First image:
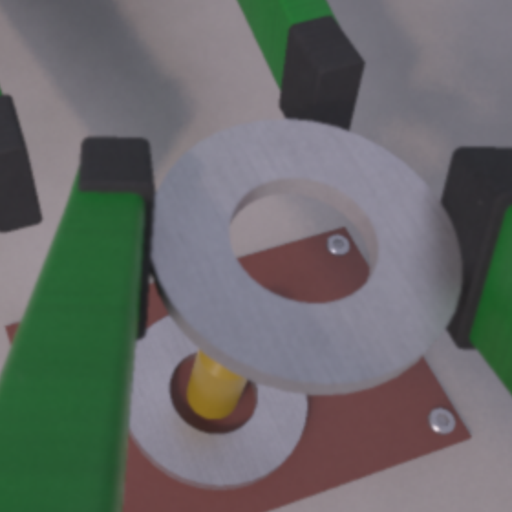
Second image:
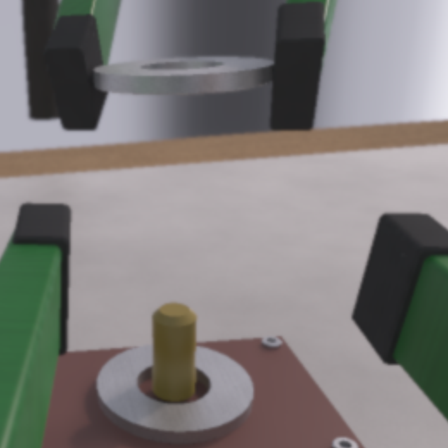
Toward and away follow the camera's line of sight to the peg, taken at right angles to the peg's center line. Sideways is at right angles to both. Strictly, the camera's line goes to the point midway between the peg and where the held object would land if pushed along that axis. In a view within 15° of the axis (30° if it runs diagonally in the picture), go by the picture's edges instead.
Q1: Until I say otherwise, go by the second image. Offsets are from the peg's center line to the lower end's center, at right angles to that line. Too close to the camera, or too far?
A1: Too far.
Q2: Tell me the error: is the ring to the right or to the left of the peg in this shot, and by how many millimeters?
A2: To the right, 1.0 millimeters
